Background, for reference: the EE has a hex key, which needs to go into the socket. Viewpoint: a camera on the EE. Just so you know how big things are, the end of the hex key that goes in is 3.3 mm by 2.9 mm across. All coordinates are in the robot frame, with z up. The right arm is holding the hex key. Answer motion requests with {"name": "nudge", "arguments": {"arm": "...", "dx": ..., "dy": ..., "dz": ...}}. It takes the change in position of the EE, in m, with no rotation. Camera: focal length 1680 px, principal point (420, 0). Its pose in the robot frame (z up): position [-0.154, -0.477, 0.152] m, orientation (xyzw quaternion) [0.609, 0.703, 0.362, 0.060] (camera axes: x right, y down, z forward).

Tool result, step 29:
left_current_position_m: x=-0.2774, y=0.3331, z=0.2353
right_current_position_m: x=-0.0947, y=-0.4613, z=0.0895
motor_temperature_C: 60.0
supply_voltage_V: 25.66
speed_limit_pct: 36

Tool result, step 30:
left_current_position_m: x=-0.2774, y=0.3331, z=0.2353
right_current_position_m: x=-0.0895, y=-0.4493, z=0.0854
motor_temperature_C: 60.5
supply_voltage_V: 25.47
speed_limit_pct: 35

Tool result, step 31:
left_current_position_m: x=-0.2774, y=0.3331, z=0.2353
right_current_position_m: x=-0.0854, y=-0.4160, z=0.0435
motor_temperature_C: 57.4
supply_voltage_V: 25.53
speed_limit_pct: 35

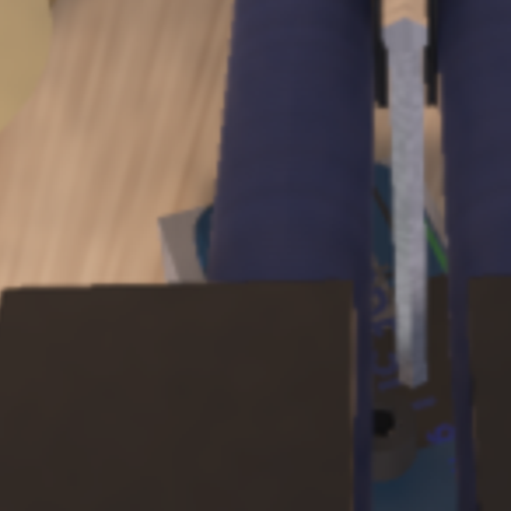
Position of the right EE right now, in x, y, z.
x=-0.0854, y=-0.4160, z=0.0435

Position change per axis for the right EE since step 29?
x=0.0093, y=0.0453, z=-0.0460
